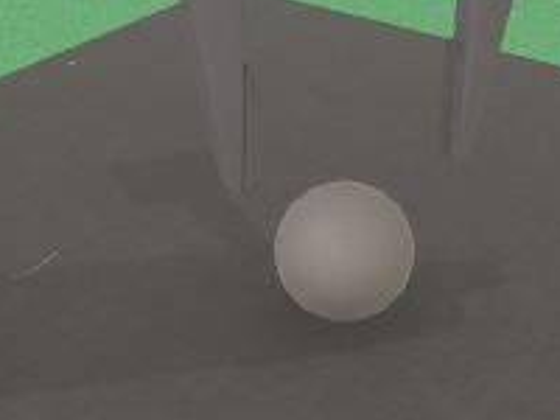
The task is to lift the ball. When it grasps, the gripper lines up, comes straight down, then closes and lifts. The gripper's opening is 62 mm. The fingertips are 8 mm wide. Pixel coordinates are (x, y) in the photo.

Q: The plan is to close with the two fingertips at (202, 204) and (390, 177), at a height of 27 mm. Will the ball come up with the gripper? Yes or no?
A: No
